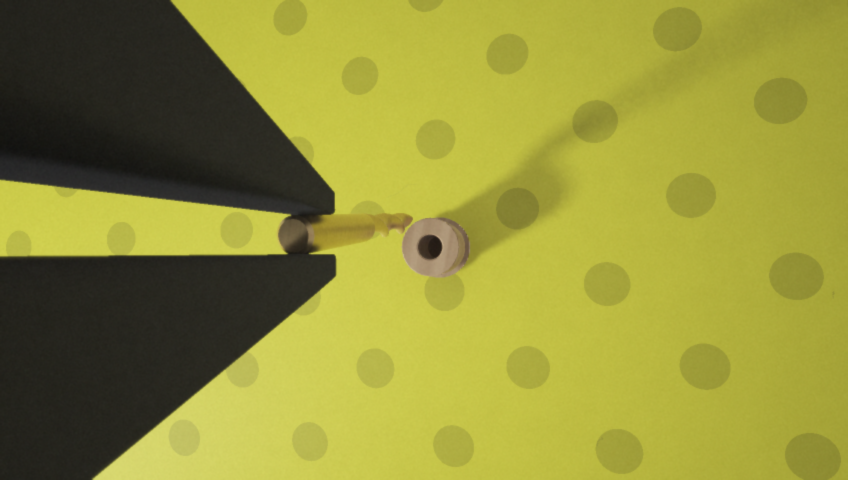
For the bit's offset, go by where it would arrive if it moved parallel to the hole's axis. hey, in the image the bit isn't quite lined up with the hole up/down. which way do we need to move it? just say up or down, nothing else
down
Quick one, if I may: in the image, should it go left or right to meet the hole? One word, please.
right
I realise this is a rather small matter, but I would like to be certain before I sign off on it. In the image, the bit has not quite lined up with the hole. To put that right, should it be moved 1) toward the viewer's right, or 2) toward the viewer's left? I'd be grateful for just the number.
1
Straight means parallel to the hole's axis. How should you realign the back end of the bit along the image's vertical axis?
Tilt it up
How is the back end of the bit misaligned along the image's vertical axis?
Tilted down
